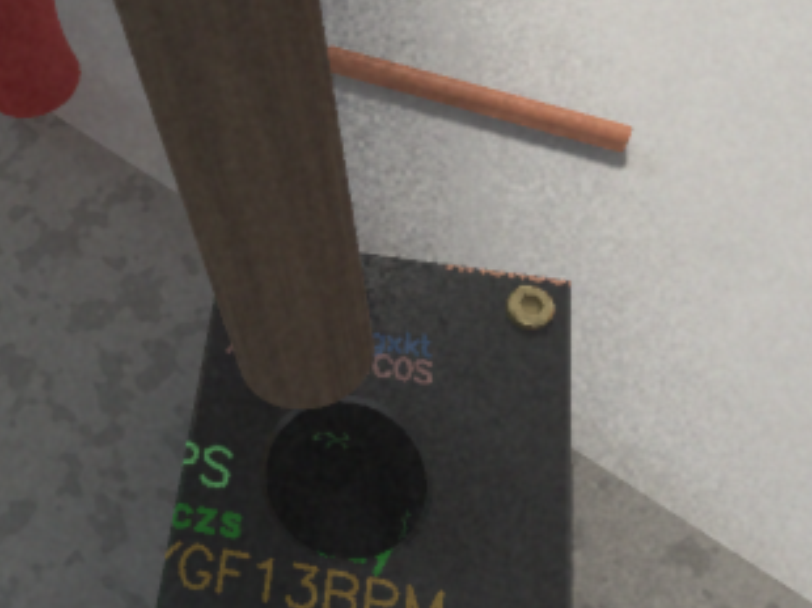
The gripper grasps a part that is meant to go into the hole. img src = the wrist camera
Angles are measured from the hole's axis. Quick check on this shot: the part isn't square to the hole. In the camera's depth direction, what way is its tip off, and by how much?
Toward the camera, 11°
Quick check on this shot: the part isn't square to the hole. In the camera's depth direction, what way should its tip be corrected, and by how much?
Away from the camera, 11°
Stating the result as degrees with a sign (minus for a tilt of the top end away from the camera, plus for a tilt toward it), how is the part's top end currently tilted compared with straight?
-11°
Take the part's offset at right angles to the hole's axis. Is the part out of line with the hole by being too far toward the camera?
No
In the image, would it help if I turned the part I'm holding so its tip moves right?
No
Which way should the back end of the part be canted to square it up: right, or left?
It should be canted right.
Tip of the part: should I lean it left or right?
Left.
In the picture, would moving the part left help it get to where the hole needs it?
No
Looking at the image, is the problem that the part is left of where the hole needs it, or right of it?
It's left of it.
